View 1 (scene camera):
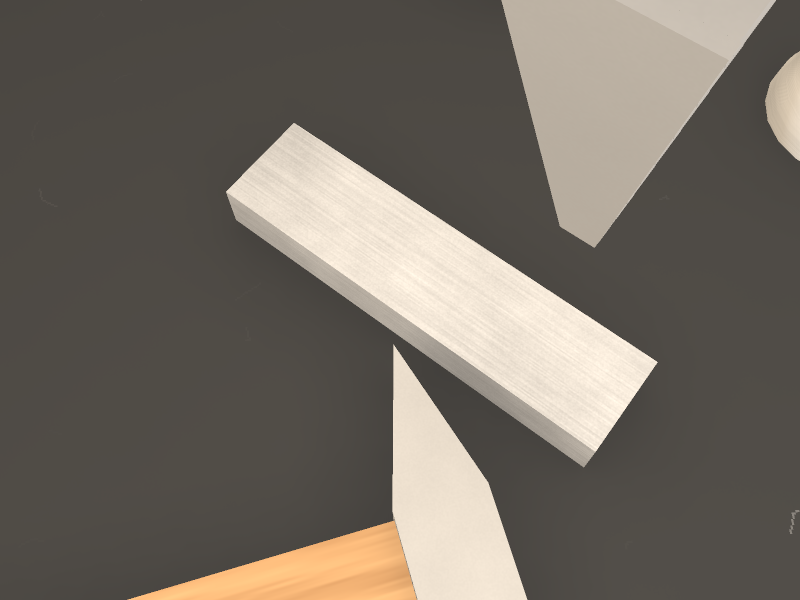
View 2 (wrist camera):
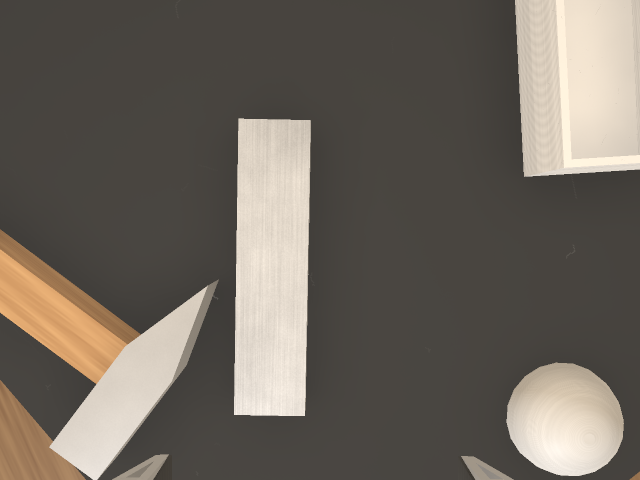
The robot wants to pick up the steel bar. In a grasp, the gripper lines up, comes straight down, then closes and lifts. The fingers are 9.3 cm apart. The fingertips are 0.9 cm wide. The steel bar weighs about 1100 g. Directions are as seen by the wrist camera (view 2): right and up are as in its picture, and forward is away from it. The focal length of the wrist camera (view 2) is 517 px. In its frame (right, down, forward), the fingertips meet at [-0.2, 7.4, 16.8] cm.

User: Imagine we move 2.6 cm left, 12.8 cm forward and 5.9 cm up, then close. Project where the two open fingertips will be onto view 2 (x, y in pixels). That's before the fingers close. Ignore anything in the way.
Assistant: [190, 267] and [352, 268]

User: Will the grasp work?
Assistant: Yes

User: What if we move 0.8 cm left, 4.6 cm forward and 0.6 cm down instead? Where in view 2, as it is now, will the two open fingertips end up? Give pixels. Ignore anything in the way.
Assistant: [183, 434] and [408, 435]

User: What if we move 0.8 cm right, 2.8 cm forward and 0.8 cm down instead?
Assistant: [215, 455] and [459, 456]
